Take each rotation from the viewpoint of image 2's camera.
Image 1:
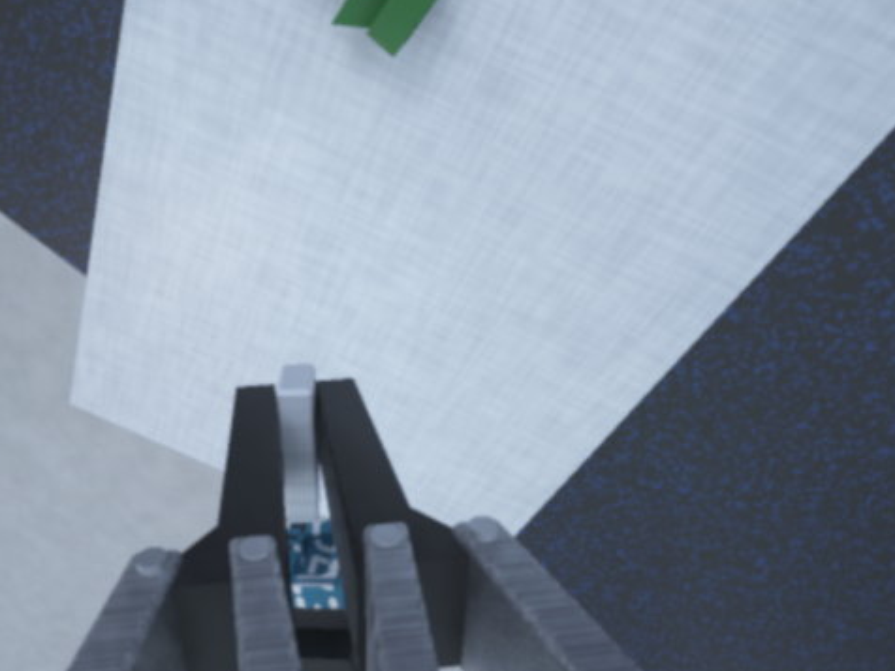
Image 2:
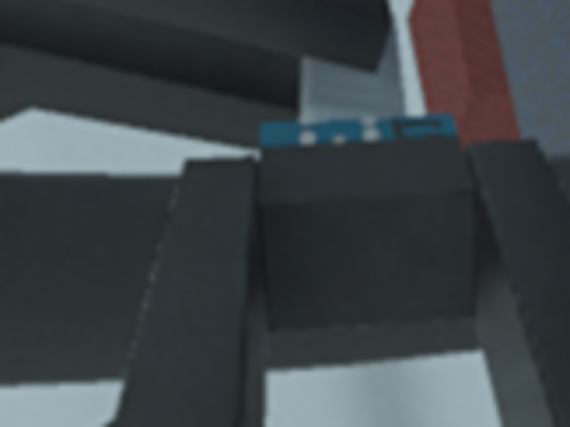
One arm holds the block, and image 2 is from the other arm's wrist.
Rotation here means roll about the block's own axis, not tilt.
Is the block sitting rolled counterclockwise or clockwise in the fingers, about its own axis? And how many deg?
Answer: counterclockwise, 7.7°

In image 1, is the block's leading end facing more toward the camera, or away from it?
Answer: away
